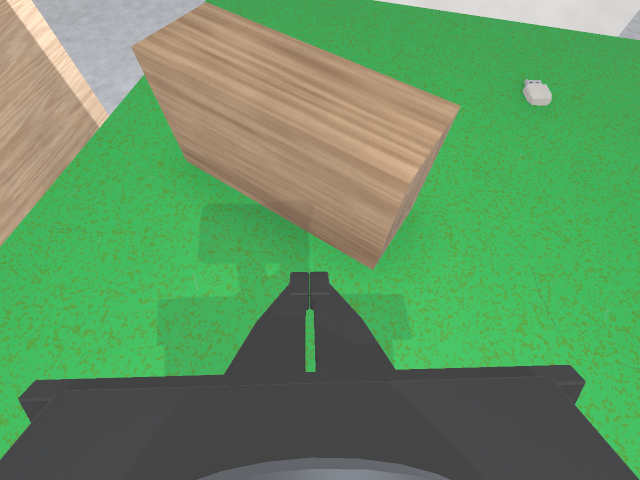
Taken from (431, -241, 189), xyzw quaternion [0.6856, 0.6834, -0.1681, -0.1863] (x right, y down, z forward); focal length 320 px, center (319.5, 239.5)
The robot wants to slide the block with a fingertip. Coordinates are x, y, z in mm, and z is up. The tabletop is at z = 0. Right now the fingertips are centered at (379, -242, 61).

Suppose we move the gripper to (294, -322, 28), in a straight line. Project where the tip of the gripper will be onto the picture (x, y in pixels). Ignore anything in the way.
(184, 174)

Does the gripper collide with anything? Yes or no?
No

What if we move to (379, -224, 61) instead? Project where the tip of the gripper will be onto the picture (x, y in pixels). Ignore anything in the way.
(349, 279)

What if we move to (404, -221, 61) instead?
(362, 337)

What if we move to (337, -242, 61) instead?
(309, 200)

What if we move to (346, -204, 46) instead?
(381, 230)

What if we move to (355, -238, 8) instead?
(316, 274)

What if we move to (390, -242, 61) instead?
(309, 303)

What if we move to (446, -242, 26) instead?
(308, 457)

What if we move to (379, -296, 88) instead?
(154, 250)
